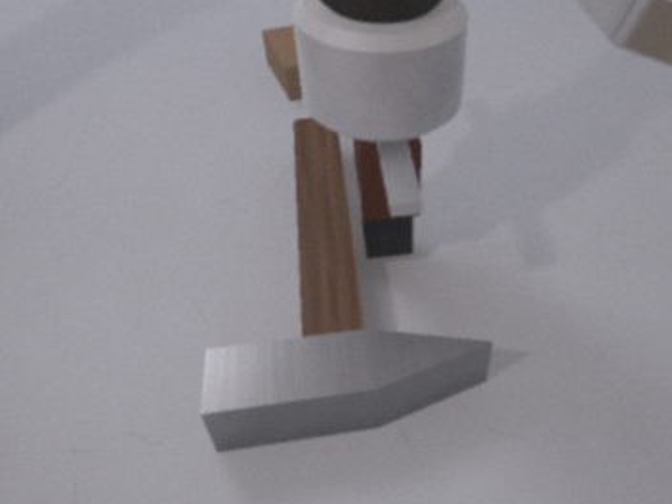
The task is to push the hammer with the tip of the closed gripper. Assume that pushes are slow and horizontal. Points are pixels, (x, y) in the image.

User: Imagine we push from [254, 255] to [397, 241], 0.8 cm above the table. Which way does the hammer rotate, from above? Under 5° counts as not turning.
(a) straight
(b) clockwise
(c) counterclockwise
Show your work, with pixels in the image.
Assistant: In the image, it goes mostly right.
The center of mass is at [327, 366]. Projected to the push's height, it's at [329, 375].
The push's line passes above the center of mass.
Pushing right, above the center of mass, turns it clockwise.
Answer: b
